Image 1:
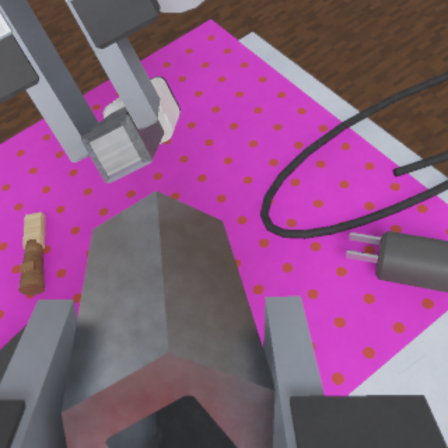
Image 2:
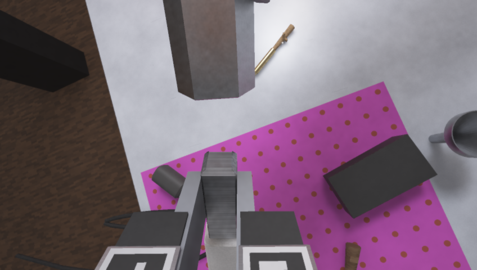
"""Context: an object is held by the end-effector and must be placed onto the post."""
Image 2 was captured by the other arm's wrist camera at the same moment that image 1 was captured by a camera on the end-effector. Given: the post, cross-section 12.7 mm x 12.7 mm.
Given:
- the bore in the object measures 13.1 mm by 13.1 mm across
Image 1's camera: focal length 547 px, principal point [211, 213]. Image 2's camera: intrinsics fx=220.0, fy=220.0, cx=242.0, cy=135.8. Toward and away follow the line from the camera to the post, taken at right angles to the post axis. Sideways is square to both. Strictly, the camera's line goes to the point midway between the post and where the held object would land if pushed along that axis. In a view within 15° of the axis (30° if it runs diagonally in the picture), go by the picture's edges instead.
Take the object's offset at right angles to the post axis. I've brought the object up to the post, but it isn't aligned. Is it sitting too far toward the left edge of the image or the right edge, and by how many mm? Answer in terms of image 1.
The right edge, 18.2 mm
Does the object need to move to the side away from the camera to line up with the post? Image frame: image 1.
No
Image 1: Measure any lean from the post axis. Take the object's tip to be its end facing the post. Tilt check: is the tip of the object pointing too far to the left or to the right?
left
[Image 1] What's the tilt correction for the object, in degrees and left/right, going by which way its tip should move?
9° right
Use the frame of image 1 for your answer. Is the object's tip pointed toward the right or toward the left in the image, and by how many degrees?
Toward the left, 9°
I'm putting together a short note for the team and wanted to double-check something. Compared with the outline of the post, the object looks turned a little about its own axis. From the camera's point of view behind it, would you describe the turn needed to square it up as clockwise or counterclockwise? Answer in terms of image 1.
Clockwise
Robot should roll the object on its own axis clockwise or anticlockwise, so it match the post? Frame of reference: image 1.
clockwise
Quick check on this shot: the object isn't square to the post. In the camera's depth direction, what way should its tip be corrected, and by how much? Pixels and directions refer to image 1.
Away from the camera, 4°
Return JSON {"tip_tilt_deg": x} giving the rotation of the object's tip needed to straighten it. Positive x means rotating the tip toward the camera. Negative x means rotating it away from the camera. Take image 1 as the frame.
{"tip_tilt_deg": -4}
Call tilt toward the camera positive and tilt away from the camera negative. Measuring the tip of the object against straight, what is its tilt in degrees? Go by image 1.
+4°
